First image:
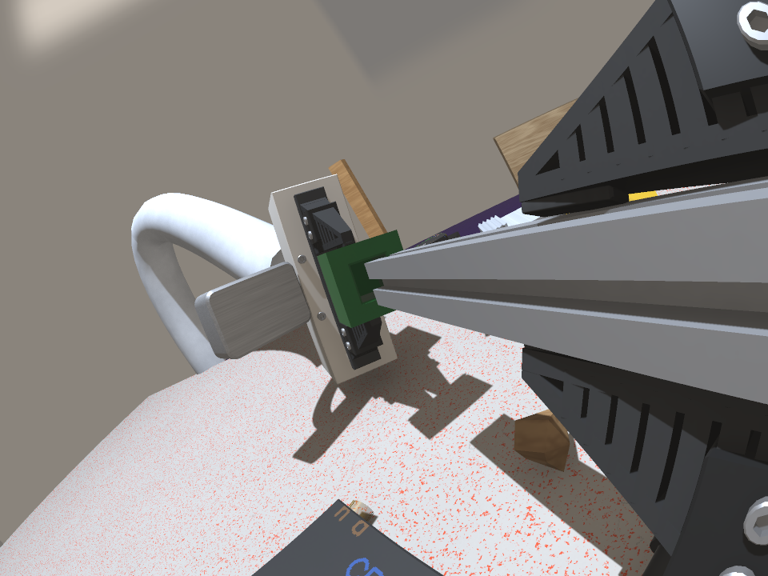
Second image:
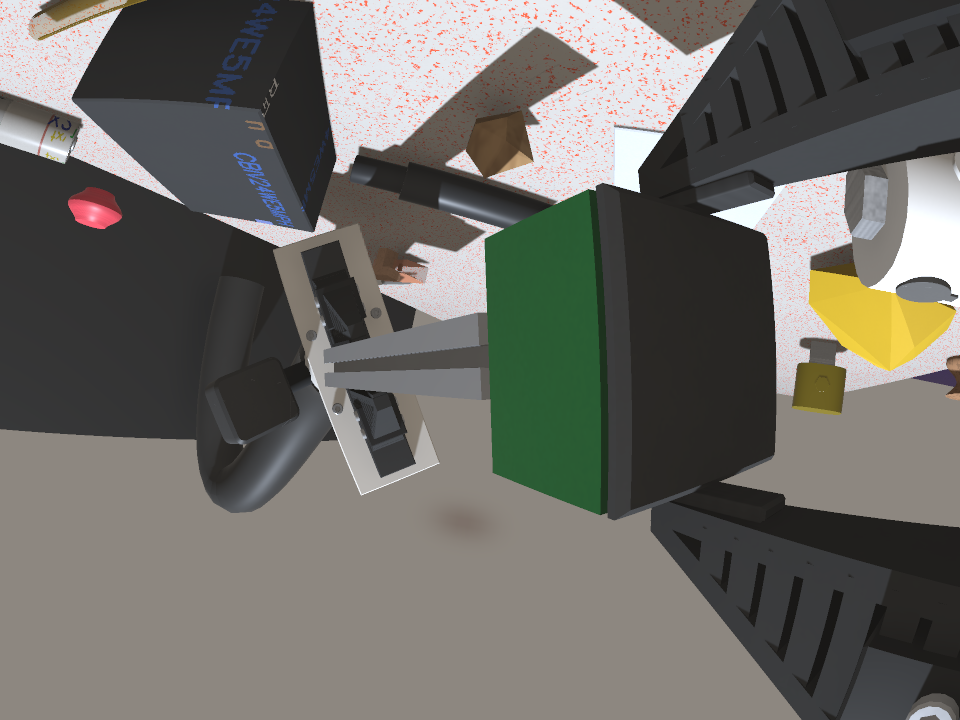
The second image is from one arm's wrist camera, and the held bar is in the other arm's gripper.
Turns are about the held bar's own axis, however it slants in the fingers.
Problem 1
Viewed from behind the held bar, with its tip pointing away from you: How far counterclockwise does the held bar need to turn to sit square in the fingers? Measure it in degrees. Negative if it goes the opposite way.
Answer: -18
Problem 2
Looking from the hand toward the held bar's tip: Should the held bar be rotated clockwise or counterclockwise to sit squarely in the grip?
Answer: Clockwise
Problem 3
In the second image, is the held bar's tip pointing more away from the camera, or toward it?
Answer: Toward
